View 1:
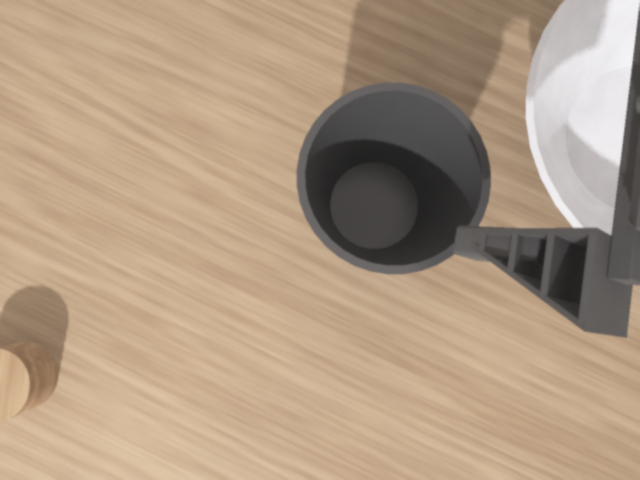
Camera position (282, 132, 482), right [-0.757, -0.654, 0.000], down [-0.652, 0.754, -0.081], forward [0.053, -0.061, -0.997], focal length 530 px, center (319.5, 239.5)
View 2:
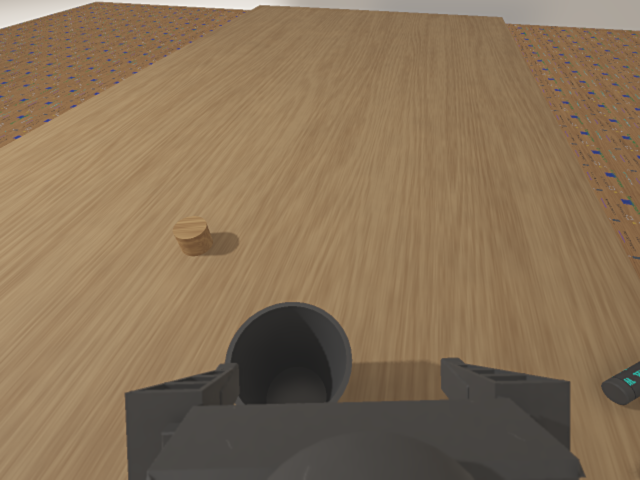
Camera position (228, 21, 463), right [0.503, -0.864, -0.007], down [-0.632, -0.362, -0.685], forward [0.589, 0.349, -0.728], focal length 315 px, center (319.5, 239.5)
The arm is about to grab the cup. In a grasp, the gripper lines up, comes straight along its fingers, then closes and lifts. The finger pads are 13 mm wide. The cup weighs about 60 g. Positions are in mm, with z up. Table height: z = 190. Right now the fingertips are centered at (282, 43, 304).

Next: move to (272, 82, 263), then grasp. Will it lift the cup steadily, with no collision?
Yes

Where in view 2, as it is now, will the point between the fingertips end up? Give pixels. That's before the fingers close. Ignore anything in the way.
(272, 382)

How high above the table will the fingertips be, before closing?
73 mm

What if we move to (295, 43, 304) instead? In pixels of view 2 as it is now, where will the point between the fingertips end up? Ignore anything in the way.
(351, 354)

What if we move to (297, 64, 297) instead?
(317, 337)

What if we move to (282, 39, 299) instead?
(347, 384)

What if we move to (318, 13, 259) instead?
(406, 376)

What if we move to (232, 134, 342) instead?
(90, 334)

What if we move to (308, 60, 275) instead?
(333, 342)
